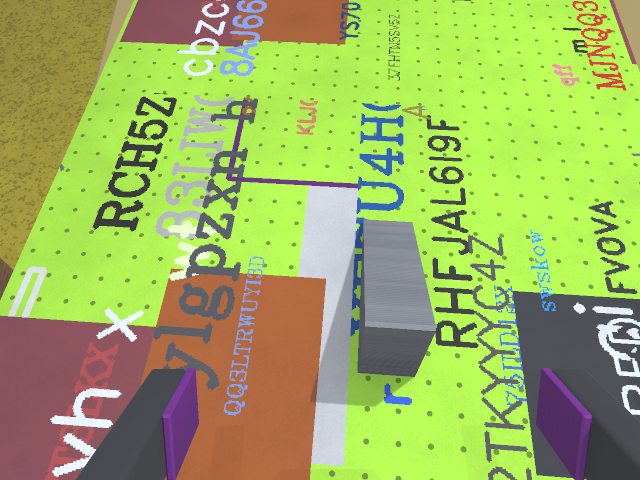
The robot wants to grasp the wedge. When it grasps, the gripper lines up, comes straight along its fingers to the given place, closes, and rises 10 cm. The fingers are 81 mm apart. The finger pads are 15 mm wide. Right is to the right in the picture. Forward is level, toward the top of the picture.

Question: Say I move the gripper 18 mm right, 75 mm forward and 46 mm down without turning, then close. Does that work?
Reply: No

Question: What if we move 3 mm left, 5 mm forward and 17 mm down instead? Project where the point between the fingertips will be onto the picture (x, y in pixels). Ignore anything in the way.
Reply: [350, 395]

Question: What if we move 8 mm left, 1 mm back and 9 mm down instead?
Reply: [333, 412]

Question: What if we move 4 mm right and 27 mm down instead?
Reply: [373, 422]

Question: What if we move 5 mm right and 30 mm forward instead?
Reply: [382, 284]

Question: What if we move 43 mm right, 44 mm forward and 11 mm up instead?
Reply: [525, 217]

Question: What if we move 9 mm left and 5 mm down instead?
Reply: [329, 401]

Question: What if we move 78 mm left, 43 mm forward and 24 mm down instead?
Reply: [113, 281]

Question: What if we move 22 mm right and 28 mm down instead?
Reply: [436, 423]
